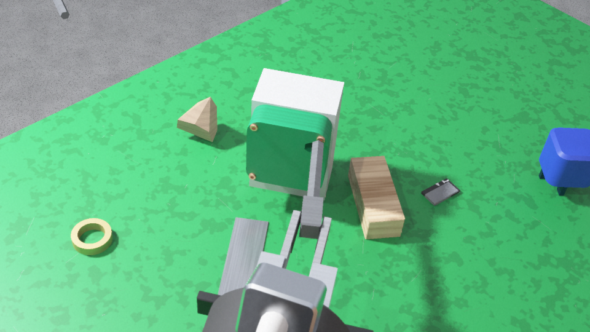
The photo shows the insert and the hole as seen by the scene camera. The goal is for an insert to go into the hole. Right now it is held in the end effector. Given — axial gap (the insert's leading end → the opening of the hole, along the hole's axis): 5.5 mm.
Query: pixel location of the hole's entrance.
(311, 147)
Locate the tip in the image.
(317, 145)
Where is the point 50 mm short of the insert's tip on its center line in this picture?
(313, 191)
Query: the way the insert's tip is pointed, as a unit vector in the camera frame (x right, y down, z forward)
[0.08, -0.63, 0.77]
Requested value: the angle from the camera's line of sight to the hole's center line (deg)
44°
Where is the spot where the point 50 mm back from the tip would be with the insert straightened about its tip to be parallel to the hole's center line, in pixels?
(304, 195)
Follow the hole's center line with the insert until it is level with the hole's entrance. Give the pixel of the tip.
(319, 140)
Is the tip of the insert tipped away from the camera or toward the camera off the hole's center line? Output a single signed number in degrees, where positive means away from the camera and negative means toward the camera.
6
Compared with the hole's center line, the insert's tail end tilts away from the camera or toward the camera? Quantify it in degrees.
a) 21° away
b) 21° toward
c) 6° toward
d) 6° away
c
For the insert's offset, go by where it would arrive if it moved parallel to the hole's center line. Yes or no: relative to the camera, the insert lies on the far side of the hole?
No
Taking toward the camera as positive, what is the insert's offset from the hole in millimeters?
9.5 mm
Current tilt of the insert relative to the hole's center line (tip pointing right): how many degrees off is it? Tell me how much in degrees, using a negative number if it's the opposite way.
-6
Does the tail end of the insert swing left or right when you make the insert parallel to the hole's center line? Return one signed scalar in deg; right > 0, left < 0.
-6
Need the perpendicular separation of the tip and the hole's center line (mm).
10.4 mm
